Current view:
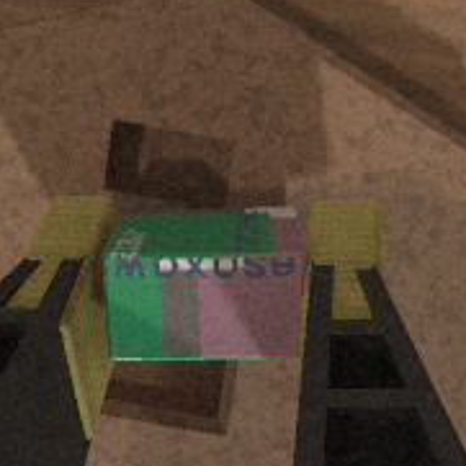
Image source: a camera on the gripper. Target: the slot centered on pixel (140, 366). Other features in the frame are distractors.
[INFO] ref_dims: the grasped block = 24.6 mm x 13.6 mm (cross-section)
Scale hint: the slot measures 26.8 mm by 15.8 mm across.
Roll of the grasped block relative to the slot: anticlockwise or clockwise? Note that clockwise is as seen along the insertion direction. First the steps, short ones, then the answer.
Across its leading end, its midline runs from (135, 251) to (291, 250)
Matched to the slot, that would run from (135, 238) to (290, 263)
So it's rolled about 10° anticlockwise
Answer: anticlockwise

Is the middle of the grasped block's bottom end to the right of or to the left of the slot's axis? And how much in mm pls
right, 5.5 mm

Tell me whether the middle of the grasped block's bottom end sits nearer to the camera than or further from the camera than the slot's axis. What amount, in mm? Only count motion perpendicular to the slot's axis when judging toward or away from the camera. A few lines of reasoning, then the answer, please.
Leading end at (213, 251), slot at (140, 366)
Gap along the axis ≈ 2.9 mm
Pushed straight in, it lands at (214, 245)
Its miss has a component of 138.1 px nearer to the camera
Scale that way ≈ 5.87 px/mm
Offset = 138.1 / 5.87 = 23.5 mm
Answer: nearer, 23.5 mm

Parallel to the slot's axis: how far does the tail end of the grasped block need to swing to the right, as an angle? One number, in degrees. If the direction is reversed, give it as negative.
-1

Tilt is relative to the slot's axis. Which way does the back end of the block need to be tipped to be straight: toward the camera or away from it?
The back end needs to be tipped away from the camera.

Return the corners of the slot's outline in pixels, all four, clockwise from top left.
(63, 306), (229, 337), (216, 423), (54, 393)

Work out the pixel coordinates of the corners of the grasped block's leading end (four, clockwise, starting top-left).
(133, 211), (290, 209), (291, 290), (136, 291)

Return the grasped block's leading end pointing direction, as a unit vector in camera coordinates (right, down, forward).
[-0.12, -0.02, 0.99]

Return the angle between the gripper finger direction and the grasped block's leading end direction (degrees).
23°

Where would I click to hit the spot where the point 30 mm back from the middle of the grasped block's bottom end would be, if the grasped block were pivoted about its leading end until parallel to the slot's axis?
(194, 325)
